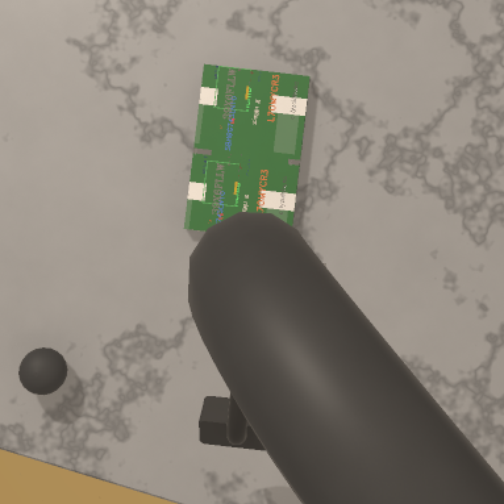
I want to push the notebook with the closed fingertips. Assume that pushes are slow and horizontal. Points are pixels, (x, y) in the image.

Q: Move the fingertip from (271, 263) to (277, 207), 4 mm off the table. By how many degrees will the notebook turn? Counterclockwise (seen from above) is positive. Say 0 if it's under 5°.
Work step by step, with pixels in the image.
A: In the image, it goes mostly up.
The center of mass is at (247, 152).
The push's line passes right of the center of mass.
Pushing up, right of the center of mass, turns it counterclockwise.
Answer: 7
